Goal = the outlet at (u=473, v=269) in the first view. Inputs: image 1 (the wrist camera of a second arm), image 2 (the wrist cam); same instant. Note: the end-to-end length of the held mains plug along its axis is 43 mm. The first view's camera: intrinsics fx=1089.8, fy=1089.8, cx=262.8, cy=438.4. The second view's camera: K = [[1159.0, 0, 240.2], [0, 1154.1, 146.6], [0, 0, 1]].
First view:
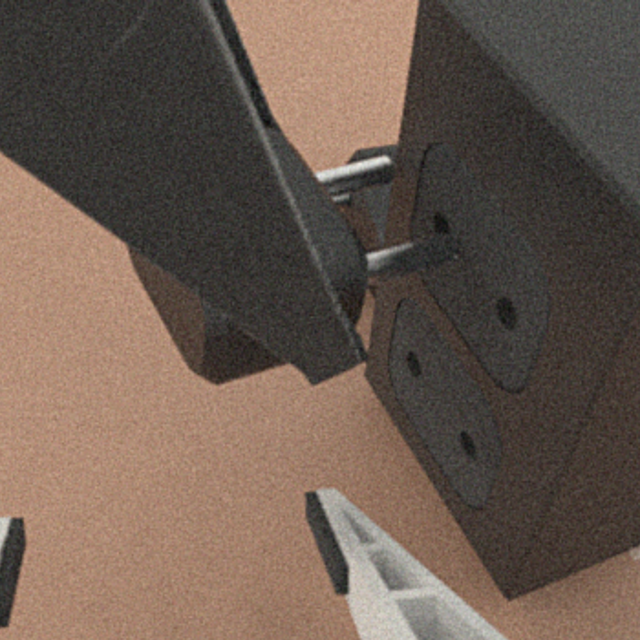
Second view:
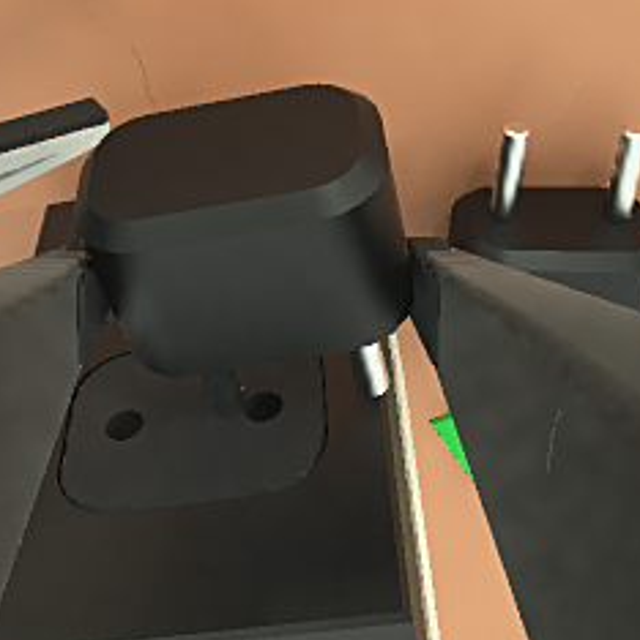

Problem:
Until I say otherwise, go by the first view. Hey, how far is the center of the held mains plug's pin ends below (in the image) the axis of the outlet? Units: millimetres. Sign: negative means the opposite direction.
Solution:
-11.5

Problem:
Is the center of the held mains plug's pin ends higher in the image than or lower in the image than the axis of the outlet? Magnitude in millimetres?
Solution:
higher, 11.5 mm

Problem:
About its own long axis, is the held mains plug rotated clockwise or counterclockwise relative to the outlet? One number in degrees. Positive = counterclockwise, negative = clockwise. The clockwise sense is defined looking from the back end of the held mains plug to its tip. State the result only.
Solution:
0.0

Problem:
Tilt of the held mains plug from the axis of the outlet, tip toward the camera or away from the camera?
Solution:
away

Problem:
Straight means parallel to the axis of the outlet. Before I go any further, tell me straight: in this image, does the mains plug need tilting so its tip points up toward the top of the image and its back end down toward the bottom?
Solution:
Yes

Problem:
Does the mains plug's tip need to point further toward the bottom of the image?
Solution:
No

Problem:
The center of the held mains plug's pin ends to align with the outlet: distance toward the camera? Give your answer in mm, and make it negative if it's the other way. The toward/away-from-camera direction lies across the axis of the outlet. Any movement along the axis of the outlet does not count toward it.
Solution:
9.4

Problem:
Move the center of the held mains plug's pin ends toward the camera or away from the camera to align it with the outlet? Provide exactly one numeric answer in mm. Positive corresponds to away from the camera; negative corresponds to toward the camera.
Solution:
-9.4
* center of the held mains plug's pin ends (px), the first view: [419, 207]
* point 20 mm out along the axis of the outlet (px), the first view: [353, 309]
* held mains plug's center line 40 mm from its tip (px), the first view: [181, 269]
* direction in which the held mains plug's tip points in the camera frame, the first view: [0.90, -0.29, 0.33]
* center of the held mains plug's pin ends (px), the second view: [301, 396]
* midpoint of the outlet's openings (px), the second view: [193, 415]
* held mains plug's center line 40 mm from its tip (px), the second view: [229, 170]
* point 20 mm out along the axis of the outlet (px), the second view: [156, 305]
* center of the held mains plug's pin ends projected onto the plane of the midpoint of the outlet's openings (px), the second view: [302, 401]
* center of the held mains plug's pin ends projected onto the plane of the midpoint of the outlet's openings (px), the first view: [425, 205]
